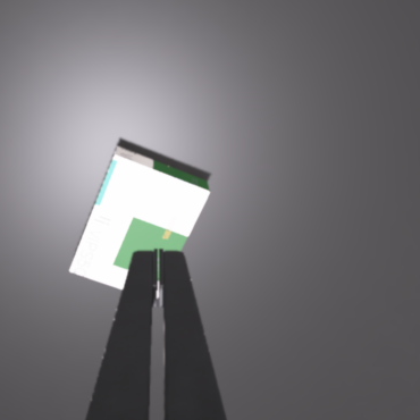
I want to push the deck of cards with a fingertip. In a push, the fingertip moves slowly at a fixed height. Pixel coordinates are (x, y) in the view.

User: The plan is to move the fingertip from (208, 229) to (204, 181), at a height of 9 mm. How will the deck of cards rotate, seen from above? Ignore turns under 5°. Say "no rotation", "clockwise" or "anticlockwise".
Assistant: anticlockwise
